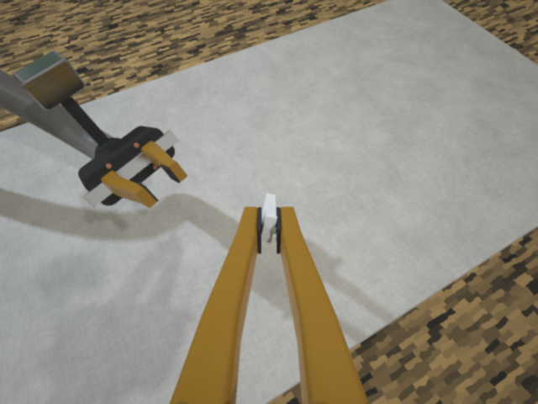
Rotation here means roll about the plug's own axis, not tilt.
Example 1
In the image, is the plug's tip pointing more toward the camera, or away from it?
away
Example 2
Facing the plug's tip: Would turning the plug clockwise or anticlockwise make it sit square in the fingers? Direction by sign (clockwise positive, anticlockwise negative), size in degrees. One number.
+12
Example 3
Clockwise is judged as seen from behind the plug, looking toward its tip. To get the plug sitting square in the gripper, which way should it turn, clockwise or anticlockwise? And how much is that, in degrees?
anticlockwise, 12°
